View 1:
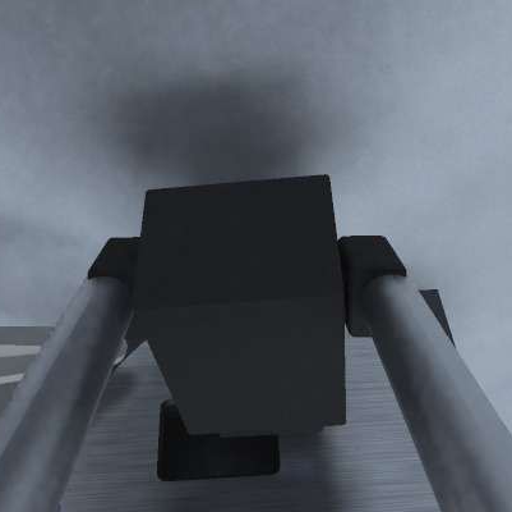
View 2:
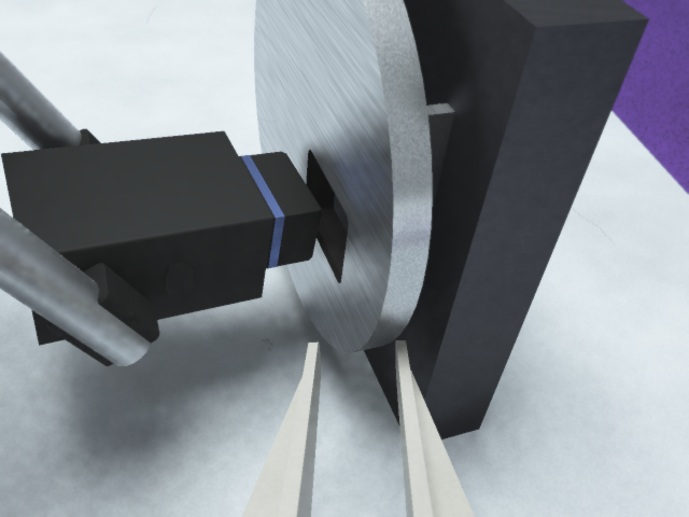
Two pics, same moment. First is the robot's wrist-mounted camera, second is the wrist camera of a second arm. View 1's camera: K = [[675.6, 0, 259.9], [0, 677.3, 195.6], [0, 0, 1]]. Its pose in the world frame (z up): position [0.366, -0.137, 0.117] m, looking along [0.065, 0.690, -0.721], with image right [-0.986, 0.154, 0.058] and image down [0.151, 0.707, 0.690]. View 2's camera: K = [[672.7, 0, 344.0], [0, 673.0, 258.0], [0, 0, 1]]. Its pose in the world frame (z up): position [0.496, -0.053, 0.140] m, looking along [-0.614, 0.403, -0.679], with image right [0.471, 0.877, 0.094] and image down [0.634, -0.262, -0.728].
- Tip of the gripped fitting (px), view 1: (271, 402)
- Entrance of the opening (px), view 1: (218, 435)
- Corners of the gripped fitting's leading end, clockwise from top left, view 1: (224, 376), (316, 370), (321, 431), (223, 437)
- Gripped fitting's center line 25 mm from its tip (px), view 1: (260, 350)
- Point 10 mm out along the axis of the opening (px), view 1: (215, 413)
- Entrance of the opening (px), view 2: (324, 215)
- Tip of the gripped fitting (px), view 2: (299, 204)
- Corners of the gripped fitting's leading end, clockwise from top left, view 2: (286, 153), (322, 209), (312, 257), (279, 200)
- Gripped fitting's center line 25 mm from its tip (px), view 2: (198, 220)
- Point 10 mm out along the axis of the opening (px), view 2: (281, 222)
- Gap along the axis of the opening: 2 mm
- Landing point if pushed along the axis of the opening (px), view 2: (306, 203)
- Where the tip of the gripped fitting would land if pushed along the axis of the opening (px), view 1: (271, 406)
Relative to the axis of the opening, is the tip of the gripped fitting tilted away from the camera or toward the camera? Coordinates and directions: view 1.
Away
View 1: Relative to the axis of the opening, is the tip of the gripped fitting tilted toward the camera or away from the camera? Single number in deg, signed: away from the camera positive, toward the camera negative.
4
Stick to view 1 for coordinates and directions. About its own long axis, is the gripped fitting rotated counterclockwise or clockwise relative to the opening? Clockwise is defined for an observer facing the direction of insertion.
Clockwise
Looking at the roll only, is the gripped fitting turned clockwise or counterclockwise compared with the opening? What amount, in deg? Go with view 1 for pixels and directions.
2° clockwise
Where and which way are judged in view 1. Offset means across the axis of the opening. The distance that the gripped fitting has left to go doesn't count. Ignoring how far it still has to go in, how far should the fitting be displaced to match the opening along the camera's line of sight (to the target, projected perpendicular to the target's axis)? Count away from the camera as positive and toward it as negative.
-6 mm
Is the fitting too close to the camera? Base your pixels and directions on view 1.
No.
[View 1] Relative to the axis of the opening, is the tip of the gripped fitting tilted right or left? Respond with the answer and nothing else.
Right
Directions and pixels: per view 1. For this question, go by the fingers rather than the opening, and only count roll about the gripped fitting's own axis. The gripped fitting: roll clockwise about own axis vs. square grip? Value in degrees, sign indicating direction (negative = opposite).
0
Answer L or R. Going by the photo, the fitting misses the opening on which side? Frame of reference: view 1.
R
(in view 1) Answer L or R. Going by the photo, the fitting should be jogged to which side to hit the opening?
L
